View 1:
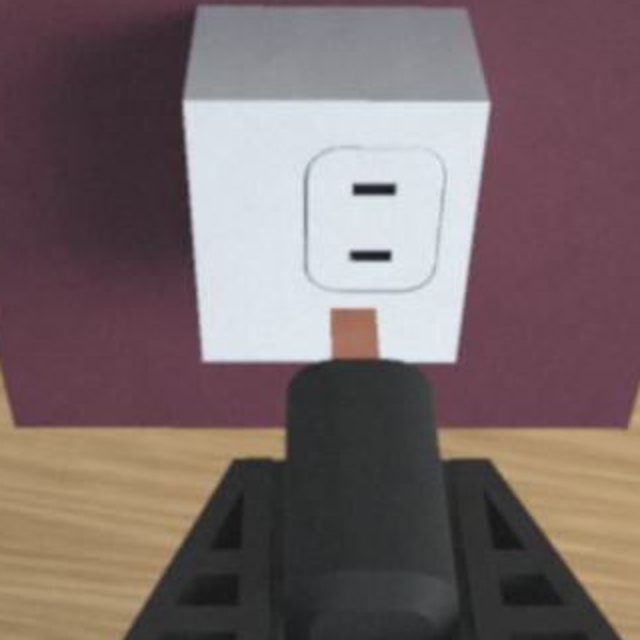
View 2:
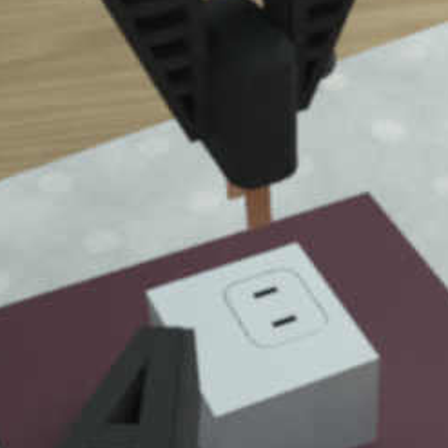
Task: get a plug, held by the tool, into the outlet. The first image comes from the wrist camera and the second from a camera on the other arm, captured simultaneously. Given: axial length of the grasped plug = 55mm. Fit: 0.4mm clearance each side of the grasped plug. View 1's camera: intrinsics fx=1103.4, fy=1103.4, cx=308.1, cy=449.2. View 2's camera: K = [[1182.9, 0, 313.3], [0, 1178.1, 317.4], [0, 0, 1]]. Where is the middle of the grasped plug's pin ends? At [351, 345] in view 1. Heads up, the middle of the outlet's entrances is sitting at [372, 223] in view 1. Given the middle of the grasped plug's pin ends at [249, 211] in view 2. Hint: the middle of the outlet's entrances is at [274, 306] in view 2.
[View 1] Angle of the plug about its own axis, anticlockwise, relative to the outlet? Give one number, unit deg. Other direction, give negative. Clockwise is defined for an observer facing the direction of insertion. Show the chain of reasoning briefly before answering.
Across its tip, its midline runs from [328, 345] to [373, 345]
Matched to the outlet, that would run from [328, 345] to [373, 345]
So it's rolled about 0°
Final answer: 0
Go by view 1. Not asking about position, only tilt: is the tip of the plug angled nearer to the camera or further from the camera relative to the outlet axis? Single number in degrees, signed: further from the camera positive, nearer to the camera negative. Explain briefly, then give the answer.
Tip at [351, 345]
30 mm back along its center line: [359, 506]
If it were straight, that would be at [359, 503]
The difference has a component of 3.4 px further from the camera
At about 5.5 px/mm, that's 3.4 / 5.5 = 0.6 mm
Its back end leans asin(0.6 / 30) = 1° that way, so its tip points nearer to the camera
Final answer: -1
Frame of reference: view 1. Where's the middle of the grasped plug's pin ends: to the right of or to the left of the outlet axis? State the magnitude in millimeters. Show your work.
Tip at [351, 345], outlet at [372, 223]
Gap along the axis ≈ 34.0 mm
Pushed straight in, it lands at [344, 212]
Its miss has a component of 27.3 px to the left
Scale that way ≈ 6.12 px/mm
Offset = 27.3 / 6.12 = 4.5 mm
Final answer: left, 4.5 mm
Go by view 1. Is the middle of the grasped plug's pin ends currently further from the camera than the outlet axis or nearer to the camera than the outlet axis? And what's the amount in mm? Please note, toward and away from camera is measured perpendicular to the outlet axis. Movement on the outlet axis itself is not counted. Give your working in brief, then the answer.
View 1: tip at [351, 345], outlet at [372, 223]
View 2: tip at [249, 211], outlet at [274, 306]
Let g be the gap along the axis, d the offset away from view 1's camera, and s the offset to the right in view 1
s ≈ -4.5 mm
In view 1 it looks 16.6 mm out along the axis: 0.55 g + 0.83 d + 0.02 s = 16.6
In view 2 it looks 24.6 mm out along the axis: 0.72 g - 0.62 d + 0.32 s = 24.6
Solving: g = 34.1 mm, d = -2.5 mm
Final answer: nearer, 2.5 mm
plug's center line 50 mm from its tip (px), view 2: [239, 41]
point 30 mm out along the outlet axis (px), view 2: [270, 223]
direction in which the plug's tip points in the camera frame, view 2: [0.01, 0.70, 0.72]
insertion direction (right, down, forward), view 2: [0.02, 0.71, 0.70]
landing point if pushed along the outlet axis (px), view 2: [255, 307]
